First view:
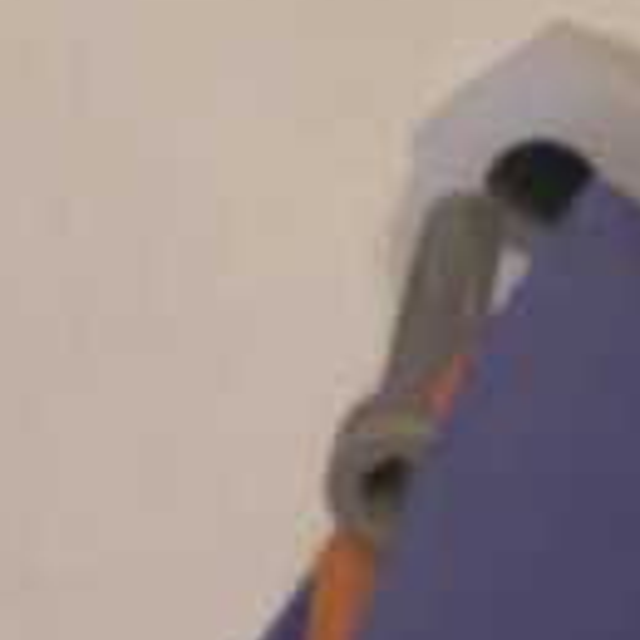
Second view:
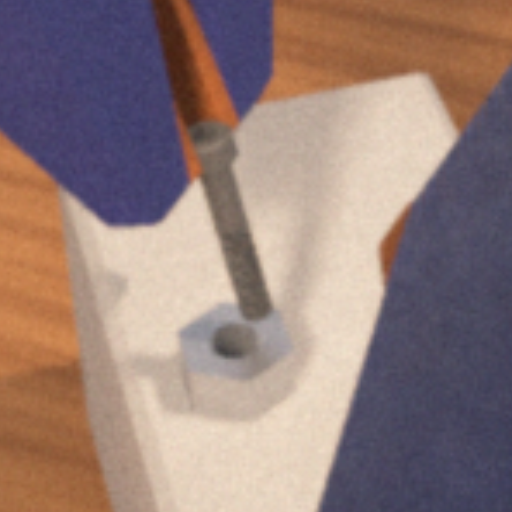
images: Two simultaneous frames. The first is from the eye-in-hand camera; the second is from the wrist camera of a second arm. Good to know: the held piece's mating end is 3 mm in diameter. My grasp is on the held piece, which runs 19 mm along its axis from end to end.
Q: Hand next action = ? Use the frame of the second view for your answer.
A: Swing the held piece's back end 10° right and 7° to the near side, pivoting on its tip. Move the held piece 2 mm left. Then push it straight in.
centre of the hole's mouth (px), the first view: (544, 200)
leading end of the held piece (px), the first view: (464, 227)
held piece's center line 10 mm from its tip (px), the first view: (433, 357)
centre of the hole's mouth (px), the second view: (235, 340)
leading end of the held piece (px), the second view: (257, 312)
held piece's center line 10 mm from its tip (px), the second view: (230, 220)
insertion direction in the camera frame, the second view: [0.06, 0.75, 0.66]
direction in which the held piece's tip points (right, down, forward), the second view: [0.25, 0.79, 0.56]
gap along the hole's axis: 3 mm
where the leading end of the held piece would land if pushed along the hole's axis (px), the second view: (259, 335)
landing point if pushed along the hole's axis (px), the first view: (484, 205)
